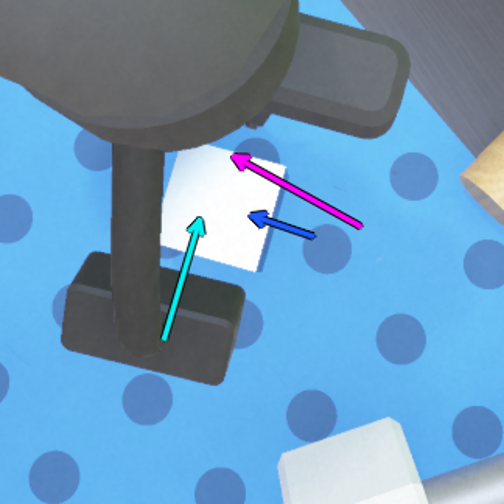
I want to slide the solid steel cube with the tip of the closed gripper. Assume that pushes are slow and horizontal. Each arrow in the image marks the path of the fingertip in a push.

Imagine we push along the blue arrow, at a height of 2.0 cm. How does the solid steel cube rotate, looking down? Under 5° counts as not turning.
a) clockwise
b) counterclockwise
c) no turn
c
